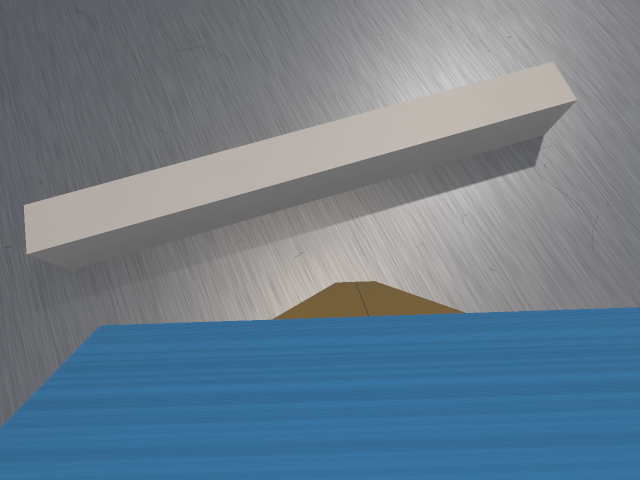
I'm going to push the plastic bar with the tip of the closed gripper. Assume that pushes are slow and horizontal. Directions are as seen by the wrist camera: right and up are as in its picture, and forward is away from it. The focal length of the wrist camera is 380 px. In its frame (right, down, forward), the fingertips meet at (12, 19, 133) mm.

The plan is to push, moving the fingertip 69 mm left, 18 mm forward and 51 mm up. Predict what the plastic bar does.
It slides, and turns clockwise by about 15° (seen from above).

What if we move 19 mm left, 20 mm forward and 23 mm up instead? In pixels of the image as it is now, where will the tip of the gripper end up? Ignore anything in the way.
(304, 231)

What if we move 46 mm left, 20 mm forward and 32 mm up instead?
(235, 208)
